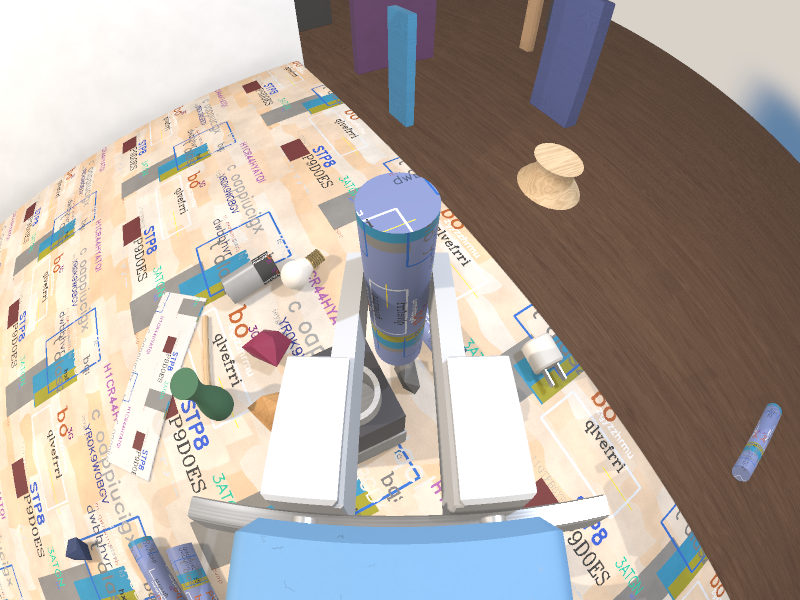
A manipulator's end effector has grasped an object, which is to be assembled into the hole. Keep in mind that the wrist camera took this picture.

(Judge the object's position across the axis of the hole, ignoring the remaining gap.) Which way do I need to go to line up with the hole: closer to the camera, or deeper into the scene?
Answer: Closer to the camera.
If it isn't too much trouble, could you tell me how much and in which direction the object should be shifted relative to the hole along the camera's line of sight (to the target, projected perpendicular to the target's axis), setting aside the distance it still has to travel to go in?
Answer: 17.1 mm toward the camera
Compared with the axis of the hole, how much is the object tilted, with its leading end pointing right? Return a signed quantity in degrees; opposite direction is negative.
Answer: 0.0
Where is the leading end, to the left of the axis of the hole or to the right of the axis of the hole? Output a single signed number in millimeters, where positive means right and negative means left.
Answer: 27.2
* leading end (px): (398, 343)
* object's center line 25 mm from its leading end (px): (398, 320)
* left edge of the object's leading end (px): (374, 347)
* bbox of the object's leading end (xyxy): [374, 322, 421, 365]
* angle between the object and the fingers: 73.1 degrees
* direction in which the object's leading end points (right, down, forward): [0.00, 0.49, 0.87]
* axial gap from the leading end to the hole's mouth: 7.1 mm
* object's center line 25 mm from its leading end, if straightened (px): (398, 320)
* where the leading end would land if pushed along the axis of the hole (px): (398, 349)
